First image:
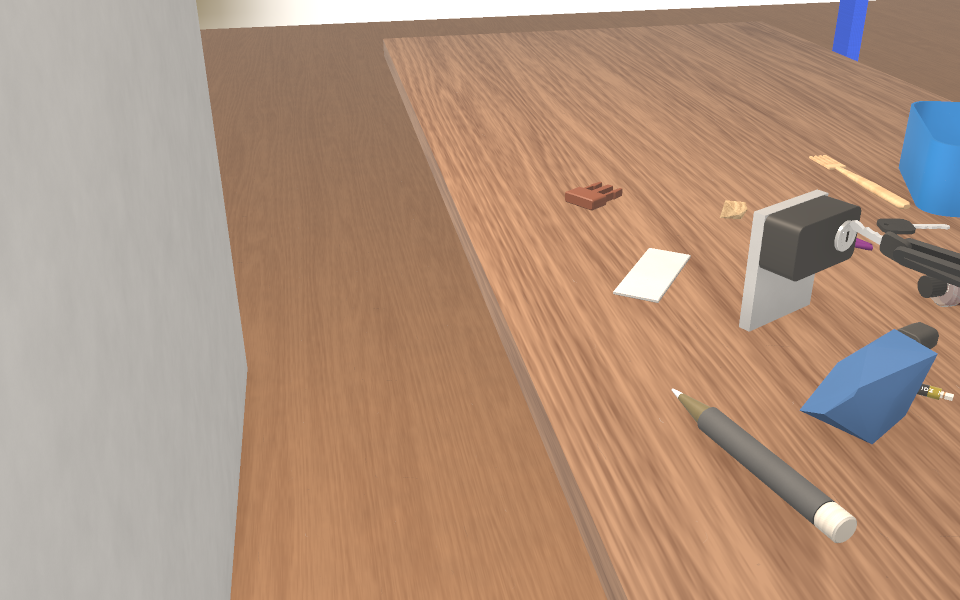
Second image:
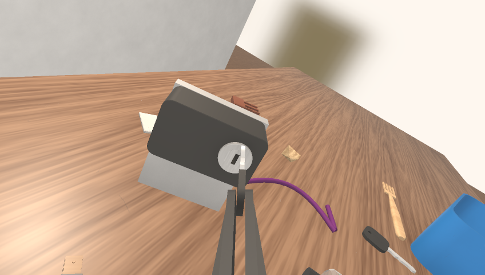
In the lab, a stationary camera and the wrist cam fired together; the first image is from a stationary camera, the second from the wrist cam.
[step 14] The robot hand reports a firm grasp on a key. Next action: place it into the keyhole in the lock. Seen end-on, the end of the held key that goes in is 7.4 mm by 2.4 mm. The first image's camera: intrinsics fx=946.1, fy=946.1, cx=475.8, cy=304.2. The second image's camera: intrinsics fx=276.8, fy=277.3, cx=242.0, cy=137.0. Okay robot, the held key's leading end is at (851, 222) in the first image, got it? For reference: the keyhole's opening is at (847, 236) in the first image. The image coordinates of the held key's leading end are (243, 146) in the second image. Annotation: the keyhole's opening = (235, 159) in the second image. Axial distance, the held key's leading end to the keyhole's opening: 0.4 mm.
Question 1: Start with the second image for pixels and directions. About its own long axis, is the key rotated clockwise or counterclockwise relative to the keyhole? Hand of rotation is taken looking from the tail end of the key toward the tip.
Counterclockwise
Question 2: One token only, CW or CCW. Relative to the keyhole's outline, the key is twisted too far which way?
CCW
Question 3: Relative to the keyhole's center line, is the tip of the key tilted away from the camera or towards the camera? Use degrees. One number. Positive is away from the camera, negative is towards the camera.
-14
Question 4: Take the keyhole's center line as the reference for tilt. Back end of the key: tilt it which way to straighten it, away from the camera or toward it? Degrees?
Toward the camera, 14°
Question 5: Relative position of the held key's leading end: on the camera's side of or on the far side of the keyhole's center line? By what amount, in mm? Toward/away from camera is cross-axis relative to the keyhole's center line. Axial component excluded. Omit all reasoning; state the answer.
9 mm to the camera's side
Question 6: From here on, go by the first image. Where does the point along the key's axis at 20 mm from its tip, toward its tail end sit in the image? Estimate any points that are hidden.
(877, 237)
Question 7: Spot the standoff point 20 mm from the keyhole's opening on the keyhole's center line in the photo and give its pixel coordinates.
(874, 246)
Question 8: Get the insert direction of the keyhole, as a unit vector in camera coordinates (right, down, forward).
[-0.60, -0.36, 0.72]
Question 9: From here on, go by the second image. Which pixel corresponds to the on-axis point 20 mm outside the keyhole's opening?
(233, 178)
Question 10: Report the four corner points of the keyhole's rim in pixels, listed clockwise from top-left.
(235, 153), (239, 155), (234, 164), (230, 163)
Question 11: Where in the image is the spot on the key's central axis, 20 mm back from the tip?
(241, 172)
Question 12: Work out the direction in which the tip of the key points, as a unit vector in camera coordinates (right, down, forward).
[0.04, -0.66, 0.75]
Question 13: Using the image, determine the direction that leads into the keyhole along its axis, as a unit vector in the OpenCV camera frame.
[0.01, -0.45, 0.89]
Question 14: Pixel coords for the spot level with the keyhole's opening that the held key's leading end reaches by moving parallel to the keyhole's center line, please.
(243, 146)
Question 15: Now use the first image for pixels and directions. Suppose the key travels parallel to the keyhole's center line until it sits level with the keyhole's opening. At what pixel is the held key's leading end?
(850, 222)
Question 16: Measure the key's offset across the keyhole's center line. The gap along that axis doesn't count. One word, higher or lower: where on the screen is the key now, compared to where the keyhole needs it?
higher
